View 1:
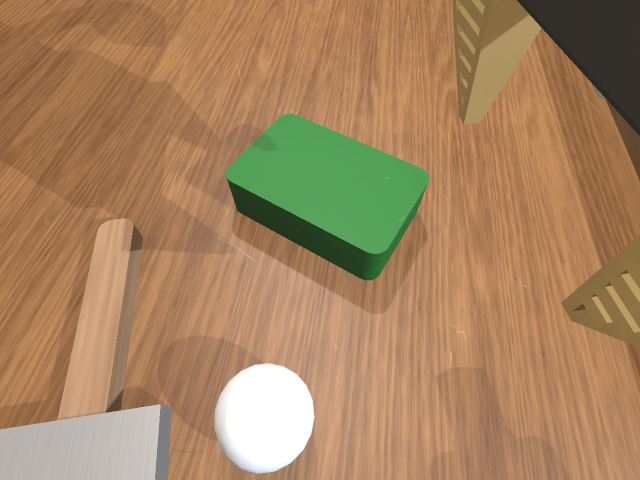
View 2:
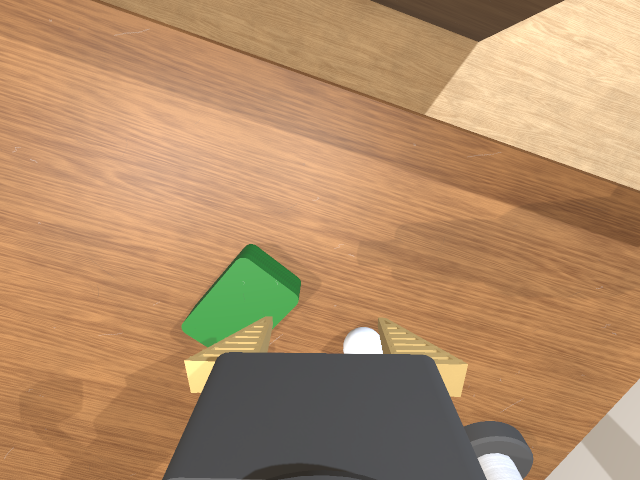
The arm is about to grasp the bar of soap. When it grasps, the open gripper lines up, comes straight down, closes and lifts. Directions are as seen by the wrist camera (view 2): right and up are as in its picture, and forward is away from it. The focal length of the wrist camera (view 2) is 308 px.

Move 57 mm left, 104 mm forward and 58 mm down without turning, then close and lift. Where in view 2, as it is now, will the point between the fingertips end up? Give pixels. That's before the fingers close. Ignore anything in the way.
(261, 353)

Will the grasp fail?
Yes
